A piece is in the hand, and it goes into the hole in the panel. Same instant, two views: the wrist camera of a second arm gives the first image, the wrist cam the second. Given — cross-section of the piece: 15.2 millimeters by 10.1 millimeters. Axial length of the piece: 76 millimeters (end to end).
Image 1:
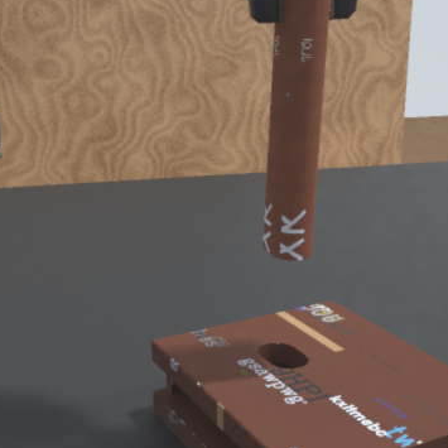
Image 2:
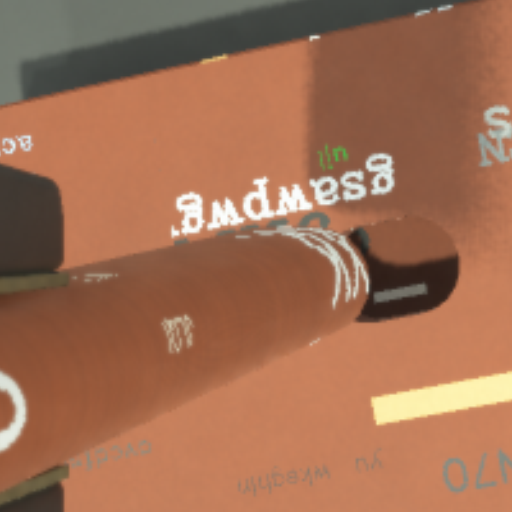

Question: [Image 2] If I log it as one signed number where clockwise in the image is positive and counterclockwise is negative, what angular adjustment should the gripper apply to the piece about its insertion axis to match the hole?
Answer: -11°
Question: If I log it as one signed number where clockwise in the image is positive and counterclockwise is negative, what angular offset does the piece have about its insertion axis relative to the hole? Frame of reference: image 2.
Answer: 11°
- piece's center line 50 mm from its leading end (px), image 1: [299, 44]
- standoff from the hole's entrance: 30 mm
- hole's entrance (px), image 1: [282, 355]
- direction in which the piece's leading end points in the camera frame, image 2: [0.18, -0.05, 0.98]
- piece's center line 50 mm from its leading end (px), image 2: [70, 354]
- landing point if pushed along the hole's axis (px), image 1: [283, 360]
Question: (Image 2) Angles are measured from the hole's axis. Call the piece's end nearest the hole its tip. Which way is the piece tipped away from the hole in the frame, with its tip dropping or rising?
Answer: rising
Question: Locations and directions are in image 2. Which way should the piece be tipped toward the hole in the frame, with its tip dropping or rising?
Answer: dropping
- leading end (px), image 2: [290, 280]
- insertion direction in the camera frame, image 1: [0.02, 0.95, 0.32]
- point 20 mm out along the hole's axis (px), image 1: [284, 285]
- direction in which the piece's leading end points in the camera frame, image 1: [-0.02, 0.94, 0.33]
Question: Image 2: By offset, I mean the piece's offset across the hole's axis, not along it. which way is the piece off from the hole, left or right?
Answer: left
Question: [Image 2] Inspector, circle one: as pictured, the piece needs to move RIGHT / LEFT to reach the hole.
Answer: Right
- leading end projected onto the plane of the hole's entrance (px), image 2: [365, 262]
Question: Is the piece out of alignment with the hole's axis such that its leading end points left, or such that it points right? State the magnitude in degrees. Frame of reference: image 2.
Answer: right, 1°
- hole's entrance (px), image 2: [389, 269]
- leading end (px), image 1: [286, 250]
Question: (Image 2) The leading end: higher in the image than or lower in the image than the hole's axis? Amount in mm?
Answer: higher, 1 mm
